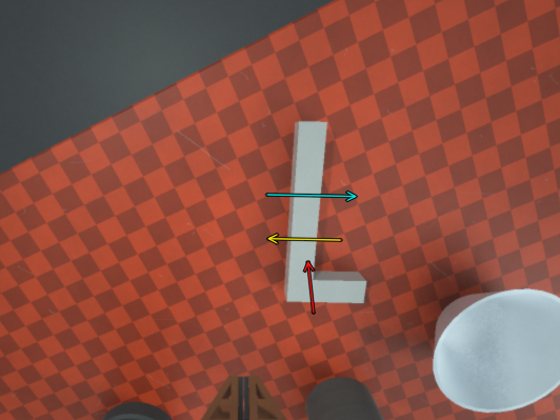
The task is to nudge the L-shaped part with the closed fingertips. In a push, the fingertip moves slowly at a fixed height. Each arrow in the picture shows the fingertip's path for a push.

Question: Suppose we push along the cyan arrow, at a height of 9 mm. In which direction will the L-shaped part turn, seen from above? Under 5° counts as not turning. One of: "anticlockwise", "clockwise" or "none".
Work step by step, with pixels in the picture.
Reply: The push goes from [267, 194] to [355, 196].
In the picture, it goes mostly right.
The center of mass is at [311, 233].
The push's line passes above the center of mass.
Pushing right, above the center of mass, turns it clockwise.
Answer: clockwise
